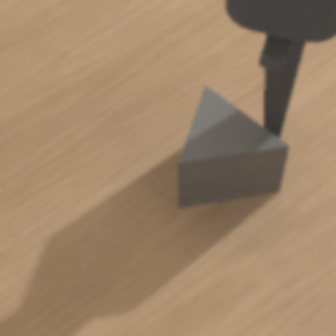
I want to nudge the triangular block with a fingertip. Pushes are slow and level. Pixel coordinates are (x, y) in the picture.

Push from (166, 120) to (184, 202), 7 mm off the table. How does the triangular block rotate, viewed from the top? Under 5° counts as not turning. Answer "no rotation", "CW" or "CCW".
CCW

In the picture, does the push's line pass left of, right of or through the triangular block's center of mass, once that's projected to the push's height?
Left of it

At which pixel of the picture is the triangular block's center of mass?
(221, 155)

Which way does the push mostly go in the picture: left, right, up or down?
down
